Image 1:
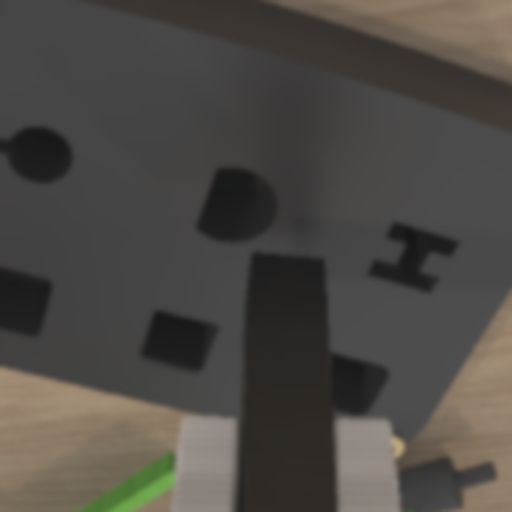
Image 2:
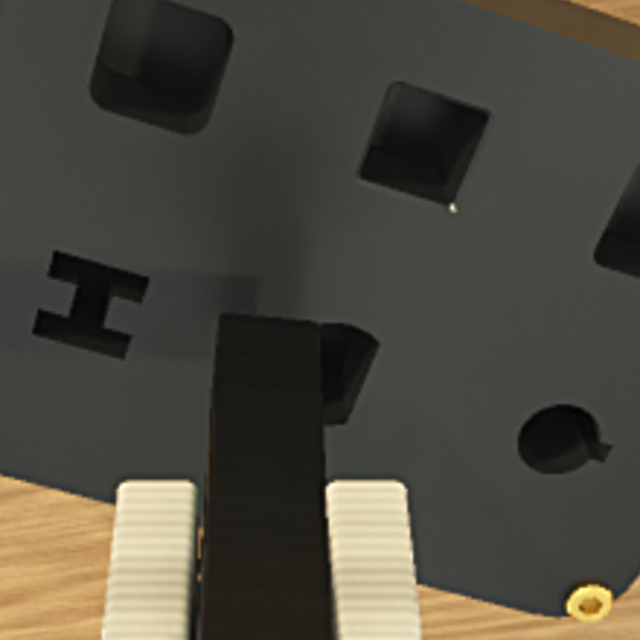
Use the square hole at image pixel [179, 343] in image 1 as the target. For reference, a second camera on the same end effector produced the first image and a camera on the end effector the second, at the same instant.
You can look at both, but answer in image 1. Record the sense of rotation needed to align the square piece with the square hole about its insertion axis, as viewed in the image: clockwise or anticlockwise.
clockwise
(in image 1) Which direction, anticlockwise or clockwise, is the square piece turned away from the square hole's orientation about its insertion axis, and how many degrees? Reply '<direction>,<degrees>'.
anticlockwise,12
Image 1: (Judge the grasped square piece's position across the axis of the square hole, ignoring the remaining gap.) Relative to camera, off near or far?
Near
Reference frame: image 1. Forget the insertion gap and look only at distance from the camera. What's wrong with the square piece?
Too close to the camera.
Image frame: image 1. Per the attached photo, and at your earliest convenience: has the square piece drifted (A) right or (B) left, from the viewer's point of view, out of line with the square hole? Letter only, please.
A
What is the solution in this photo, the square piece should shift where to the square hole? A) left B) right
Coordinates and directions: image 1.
A
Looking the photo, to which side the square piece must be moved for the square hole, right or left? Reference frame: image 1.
Left
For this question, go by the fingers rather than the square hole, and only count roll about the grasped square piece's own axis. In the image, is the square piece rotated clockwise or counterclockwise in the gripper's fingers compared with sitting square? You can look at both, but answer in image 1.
clockwise
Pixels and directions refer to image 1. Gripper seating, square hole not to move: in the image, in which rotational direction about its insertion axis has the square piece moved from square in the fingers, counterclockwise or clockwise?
Clockwise
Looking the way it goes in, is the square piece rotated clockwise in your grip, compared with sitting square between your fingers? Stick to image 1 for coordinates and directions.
Yes
